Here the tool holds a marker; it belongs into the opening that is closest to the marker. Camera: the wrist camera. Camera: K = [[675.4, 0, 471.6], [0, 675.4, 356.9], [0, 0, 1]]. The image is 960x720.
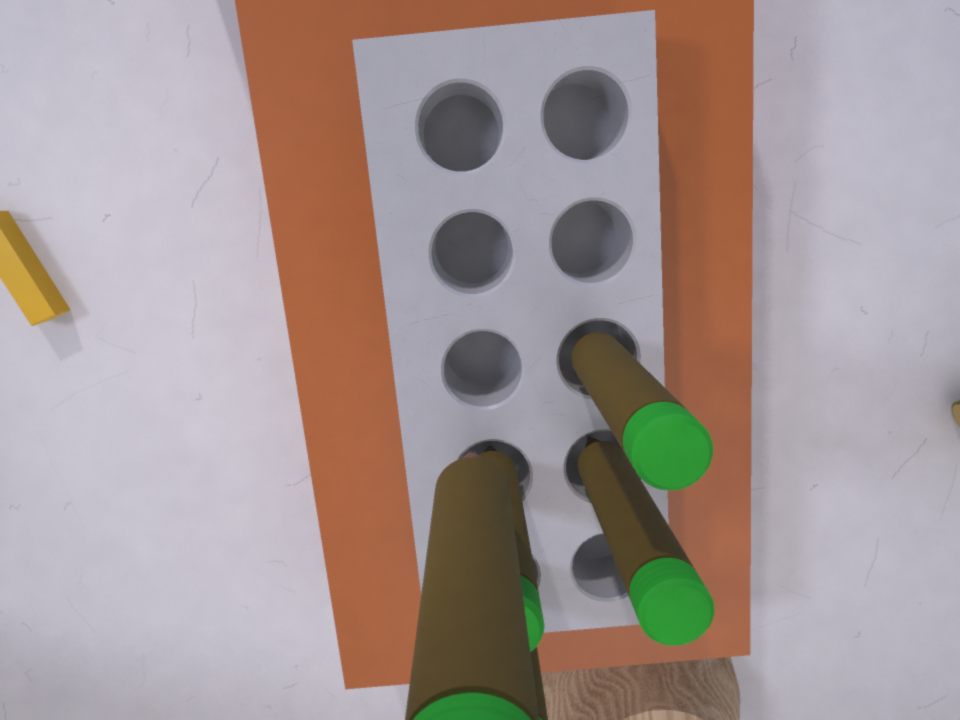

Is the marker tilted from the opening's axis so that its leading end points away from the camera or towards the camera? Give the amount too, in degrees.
Away, 1°

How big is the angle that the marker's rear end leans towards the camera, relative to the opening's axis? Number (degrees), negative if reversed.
1

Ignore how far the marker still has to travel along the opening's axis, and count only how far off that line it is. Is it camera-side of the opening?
No.

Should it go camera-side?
Yes.
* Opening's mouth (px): [482, 370]
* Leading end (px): [472, 453]
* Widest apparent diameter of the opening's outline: 78 px
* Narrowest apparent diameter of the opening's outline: 75 px
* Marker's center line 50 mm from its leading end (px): [472, 582]
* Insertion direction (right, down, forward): [-0.01, -0.24, 0.97]
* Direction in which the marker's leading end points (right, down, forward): [0.00, -0.22, 0.98]
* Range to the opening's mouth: 17.6 cm

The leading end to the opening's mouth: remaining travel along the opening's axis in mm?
Hard to tell when looking along the axis: about 23 to 41 mm. A look from the side would settle it.
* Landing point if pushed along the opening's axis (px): [471, 401]
